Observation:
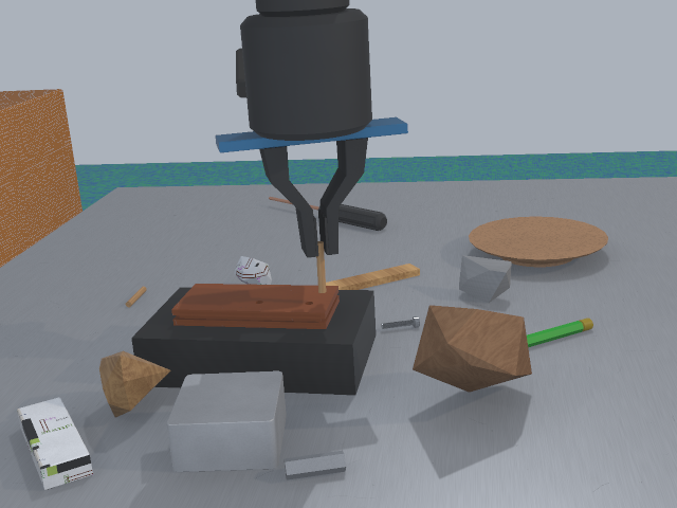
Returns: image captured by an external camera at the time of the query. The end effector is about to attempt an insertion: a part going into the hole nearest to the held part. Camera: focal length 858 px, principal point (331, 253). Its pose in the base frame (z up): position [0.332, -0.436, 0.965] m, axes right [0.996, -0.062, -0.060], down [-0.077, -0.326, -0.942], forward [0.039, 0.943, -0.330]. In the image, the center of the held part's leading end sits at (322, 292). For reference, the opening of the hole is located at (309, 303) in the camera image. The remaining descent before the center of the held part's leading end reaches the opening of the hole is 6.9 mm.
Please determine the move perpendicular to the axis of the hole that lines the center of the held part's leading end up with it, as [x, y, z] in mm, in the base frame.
[-8.4, 0.9, 0.0]
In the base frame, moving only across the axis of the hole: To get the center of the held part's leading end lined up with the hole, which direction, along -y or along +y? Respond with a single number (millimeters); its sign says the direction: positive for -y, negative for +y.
-1
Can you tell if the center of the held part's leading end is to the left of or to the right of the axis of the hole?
right
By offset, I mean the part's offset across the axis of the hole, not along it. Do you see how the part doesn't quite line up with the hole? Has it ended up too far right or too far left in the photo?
It's ended up too far right.
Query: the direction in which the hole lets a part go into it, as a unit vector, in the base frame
[0.00, 0.00, -1.00]
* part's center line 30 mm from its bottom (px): (319, 244)
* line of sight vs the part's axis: 70 degrees
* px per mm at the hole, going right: 1.7
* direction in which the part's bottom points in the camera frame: [0.05, 0.95, 0.29]
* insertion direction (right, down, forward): [0.06, 0.94, 0.33]
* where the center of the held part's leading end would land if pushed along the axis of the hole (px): (323, 302)
